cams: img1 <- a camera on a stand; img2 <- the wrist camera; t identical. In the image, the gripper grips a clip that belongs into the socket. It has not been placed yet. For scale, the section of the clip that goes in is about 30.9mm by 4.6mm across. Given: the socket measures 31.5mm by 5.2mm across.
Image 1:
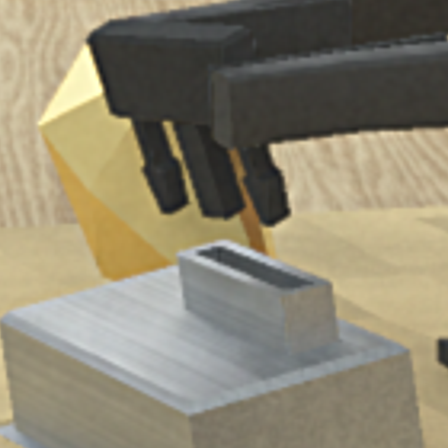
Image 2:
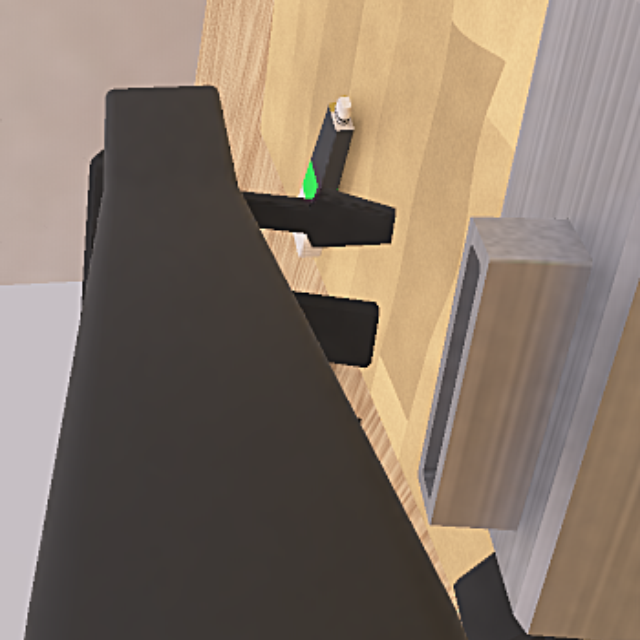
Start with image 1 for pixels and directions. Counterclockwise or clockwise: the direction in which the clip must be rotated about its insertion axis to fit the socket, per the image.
clockwise
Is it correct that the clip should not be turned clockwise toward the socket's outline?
No
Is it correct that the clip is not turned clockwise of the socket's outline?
Yes
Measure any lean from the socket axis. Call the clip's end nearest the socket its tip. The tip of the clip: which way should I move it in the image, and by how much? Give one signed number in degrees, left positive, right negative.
9°
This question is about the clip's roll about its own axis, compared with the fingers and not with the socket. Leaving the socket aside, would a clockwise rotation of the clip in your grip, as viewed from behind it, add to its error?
No
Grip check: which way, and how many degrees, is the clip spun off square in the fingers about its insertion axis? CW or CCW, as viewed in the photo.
CCW 19°
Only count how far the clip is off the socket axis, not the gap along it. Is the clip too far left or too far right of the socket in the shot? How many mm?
Left, 3.1 mm
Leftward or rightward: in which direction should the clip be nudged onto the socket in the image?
Rightward
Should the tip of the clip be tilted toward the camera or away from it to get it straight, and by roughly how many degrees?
Toward the camera, 4°
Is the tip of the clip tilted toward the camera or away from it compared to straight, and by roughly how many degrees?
Away from the camera, 4°
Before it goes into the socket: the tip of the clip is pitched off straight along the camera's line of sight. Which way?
Away from the lens
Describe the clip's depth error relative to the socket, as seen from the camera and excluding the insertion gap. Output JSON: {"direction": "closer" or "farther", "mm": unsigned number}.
{"direction": "farther", "mm": 3.5}
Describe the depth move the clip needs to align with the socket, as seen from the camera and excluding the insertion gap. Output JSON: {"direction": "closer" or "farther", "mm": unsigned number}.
{"direction": "closer", "mm": 3.5}
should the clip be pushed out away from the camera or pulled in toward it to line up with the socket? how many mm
pulled in toward the camera, 3.5 mm
